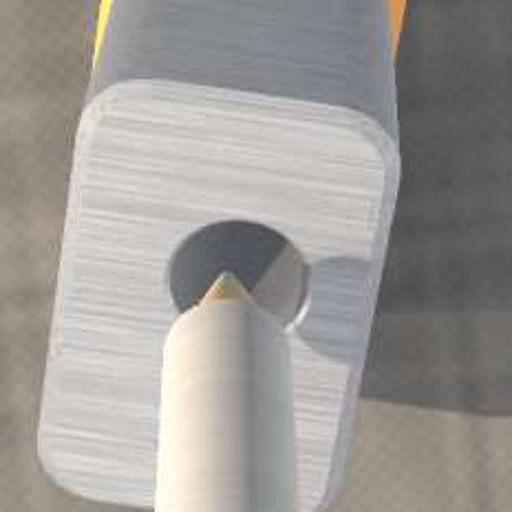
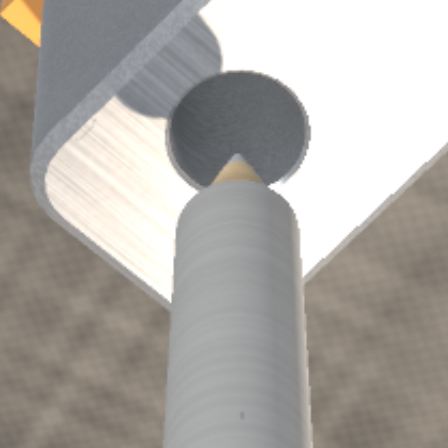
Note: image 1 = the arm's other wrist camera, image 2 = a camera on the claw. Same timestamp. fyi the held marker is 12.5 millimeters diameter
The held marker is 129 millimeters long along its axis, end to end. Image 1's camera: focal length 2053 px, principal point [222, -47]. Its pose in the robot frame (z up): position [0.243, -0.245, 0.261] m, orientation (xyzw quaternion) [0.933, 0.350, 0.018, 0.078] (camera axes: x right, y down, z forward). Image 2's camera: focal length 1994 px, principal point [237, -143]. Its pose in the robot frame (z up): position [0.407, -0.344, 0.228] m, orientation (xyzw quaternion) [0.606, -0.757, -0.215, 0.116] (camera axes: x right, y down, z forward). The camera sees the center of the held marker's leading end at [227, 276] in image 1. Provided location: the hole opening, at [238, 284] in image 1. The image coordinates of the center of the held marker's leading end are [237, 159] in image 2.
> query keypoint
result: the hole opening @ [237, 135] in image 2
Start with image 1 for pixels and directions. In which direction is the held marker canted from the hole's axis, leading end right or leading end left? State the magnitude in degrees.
Left, 3°
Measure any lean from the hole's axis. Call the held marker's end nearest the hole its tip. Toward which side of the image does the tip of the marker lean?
Left
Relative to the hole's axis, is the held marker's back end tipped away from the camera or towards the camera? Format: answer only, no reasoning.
Towards
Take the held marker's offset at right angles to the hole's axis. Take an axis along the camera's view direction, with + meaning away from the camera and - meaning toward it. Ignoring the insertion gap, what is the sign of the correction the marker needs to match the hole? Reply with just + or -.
+
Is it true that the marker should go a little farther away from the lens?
Yes
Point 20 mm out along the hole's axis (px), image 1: [229, 389]
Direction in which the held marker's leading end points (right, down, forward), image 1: [0.00, -0.33, 0.95]
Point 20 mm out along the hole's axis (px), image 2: [250, 228]
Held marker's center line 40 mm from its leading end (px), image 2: [237, 370]
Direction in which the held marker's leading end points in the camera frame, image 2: [0.00, -0.33, 0.95]
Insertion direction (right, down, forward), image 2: [-0.06, -0.33, 0.94]
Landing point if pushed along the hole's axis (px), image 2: [237, 153]
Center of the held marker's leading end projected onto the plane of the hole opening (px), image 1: [227, 269]
